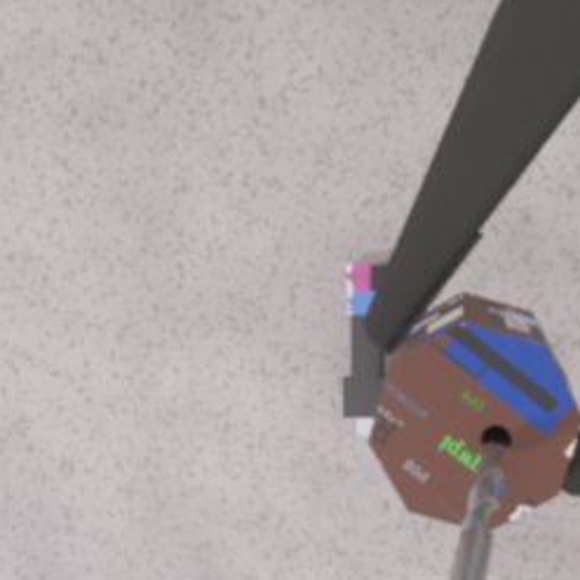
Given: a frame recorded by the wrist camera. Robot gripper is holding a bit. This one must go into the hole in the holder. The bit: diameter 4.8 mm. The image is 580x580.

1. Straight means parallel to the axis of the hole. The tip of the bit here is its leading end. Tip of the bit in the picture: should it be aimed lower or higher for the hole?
lower
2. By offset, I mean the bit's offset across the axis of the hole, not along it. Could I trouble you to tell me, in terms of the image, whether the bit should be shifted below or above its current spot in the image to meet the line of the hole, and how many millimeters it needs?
Above, 1.5 mm
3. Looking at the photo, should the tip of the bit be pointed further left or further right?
It should be pointed further left.
